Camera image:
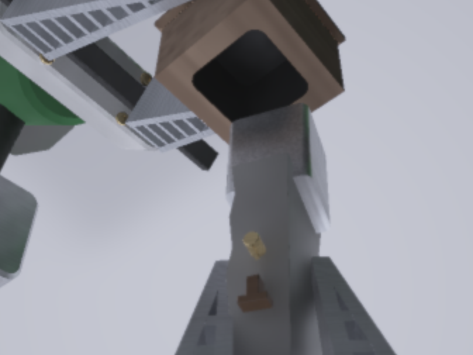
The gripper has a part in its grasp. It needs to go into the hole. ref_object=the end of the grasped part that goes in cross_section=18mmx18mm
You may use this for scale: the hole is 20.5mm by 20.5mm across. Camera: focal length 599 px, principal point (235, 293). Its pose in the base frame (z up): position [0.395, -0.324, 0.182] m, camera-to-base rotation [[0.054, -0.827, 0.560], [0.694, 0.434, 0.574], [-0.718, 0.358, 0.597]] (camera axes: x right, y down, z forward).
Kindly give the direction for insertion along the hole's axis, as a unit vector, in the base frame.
[1.00, 0.00, 0.05]

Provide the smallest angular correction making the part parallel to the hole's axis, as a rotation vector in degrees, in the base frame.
[0, -3, 1]

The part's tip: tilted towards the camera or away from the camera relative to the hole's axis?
Towards

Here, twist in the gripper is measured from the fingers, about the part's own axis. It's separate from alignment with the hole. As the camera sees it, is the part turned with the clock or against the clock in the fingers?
against

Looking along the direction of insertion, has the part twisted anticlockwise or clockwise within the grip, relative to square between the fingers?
anticlockwise

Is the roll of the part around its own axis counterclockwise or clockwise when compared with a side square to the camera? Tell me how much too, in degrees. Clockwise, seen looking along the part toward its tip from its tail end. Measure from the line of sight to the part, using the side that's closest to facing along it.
17 degrees counterclockwise

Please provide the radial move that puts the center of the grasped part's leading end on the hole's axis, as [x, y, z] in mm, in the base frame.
[0.0, -10.1, -0.4]

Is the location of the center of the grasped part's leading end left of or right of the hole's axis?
Right

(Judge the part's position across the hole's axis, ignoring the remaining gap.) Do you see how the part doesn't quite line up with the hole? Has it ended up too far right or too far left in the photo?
It's ended up too far right.

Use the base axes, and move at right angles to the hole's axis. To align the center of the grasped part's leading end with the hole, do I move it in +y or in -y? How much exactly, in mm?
10 mm -y

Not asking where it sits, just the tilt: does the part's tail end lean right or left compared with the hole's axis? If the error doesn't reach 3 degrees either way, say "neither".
neither

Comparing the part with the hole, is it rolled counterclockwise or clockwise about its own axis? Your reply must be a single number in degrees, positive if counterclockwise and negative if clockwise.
-20

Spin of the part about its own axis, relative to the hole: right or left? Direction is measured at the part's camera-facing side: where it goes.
Right

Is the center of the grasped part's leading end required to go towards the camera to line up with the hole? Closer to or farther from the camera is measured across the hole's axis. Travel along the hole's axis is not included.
Yes

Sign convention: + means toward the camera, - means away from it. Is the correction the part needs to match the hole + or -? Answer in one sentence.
The correction is +.
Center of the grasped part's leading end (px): (279, 140)
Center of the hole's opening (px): (250, 84)
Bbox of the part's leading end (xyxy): [230, 100, 325, 174]
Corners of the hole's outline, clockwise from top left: (186, 79), (256, 23), (313, 89), (244, 135)
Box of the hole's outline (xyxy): [186, 23, 313, 135]
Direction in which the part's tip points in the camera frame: [0.04, -0.84, 0.55]
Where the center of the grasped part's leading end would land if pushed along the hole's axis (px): (278, 112)
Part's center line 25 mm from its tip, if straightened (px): (282, 221)
